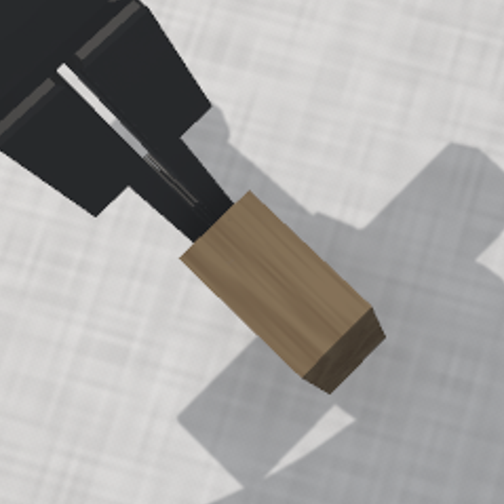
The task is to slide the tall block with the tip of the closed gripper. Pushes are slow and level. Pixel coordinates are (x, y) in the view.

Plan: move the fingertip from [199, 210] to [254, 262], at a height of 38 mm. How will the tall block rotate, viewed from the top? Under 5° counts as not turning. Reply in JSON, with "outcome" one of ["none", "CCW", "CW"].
{"outcome": "none"}
